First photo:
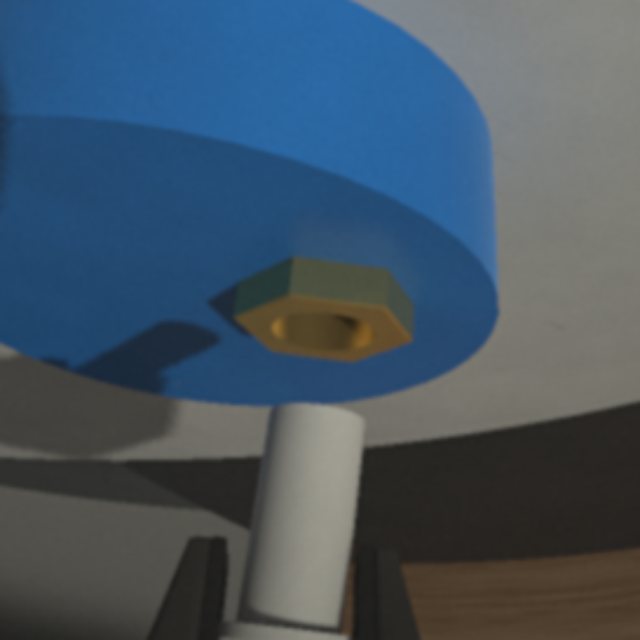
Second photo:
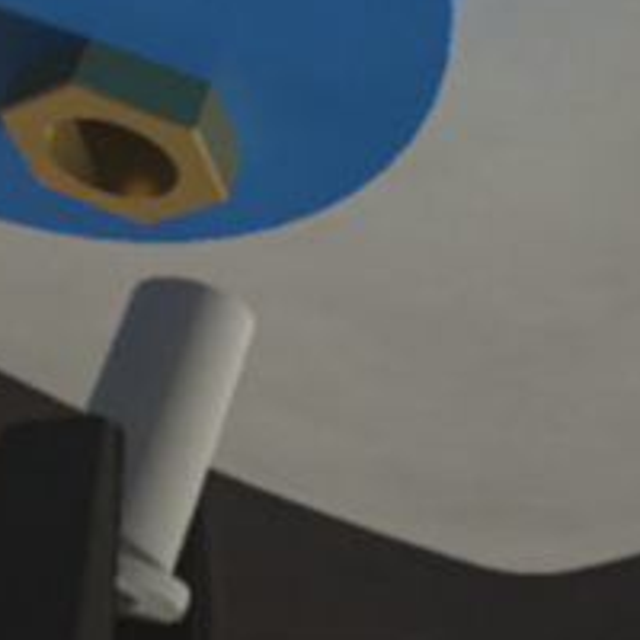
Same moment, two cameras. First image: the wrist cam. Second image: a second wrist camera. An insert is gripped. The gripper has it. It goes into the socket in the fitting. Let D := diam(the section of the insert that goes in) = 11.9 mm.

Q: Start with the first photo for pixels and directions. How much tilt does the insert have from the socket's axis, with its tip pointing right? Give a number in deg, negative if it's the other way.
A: 2.1

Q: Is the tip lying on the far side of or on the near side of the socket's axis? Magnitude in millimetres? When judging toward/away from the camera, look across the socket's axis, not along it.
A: near side, 15.5 mm

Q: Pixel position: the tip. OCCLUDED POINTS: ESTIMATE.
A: (317, 418)

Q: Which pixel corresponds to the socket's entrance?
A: (323, 332)

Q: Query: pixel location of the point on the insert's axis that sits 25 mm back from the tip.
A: (291, 608)

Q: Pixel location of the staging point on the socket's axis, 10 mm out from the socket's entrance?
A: (318, 394)

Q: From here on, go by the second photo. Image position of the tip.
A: (192, 309)

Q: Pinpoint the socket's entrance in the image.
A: (110, 160)

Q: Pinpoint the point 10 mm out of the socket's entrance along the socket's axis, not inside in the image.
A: (80, 233)

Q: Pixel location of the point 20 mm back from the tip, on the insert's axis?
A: (125, 490)

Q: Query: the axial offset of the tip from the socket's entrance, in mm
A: 18.4 mm

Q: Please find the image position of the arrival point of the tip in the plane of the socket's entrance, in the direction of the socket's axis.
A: (240, 159)

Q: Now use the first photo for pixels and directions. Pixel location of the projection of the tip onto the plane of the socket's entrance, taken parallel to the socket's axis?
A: (328, 290)

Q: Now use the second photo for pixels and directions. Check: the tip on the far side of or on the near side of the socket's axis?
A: near side
